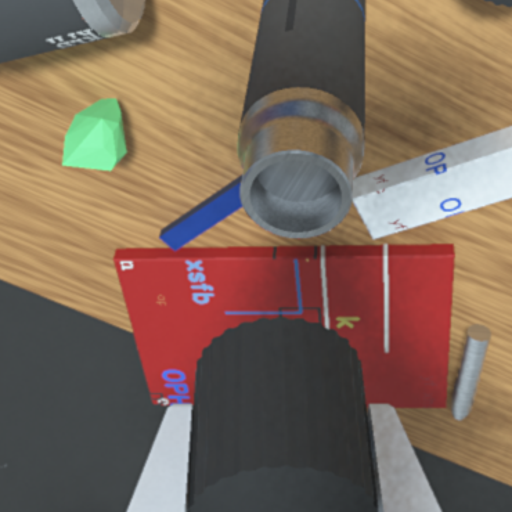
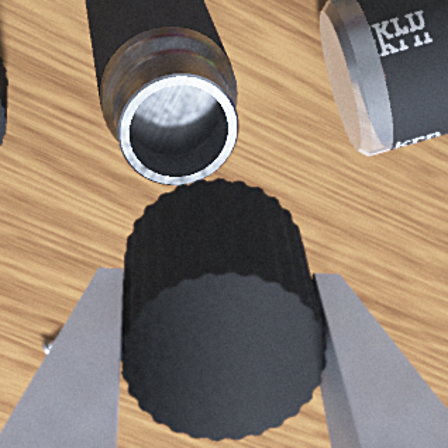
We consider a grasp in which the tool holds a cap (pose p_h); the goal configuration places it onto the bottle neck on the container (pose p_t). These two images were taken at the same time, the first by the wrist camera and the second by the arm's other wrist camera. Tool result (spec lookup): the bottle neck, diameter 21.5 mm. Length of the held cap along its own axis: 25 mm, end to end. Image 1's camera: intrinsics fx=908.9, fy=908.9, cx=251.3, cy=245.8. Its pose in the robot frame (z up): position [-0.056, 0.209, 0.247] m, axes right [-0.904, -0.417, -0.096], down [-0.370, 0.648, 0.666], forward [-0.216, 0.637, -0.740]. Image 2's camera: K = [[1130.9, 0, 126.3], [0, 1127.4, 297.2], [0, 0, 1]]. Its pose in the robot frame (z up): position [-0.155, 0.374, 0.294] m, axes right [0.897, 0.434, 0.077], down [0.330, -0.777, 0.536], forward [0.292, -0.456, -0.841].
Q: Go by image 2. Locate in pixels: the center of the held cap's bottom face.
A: (213,258)
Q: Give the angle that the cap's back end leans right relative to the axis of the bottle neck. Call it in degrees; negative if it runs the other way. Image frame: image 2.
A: -5
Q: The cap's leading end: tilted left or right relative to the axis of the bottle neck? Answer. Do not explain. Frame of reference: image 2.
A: right
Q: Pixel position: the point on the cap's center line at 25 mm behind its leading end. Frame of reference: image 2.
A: (223,358)
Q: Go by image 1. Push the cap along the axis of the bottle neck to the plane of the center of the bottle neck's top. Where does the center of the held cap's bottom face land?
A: (295,196)
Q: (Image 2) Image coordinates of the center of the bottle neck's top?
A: (178,132)
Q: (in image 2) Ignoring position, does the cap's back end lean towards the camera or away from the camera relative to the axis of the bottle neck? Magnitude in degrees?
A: towards, 2°
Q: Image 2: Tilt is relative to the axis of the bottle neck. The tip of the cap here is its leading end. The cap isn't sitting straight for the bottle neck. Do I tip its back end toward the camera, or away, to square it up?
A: Away
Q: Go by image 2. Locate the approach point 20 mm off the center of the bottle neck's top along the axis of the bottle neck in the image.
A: (193,183)
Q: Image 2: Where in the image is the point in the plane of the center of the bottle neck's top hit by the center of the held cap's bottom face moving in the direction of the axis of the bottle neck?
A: (178,133)
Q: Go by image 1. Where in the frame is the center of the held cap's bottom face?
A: (278,373)
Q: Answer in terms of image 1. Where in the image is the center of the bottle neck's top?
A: (295,197)
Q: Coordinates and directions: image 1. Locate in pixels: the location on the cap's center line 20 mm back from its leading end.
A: (281,485)
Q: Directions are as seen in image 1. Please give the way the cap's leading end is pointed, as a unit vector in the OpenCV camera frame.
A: [0.00, -0.67, 0.74]
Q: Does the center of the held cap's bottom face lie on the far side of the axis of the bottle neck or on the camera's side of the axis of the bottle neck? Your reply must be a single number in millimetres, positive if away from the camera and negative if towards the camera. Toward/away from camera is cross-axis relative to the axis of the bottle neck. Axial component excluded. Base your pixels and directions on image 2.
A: 0.2
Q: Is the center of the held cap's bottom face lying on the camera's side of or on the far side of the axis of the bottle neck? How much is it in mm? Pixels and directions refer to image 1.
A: camera's side, 0.2 mm
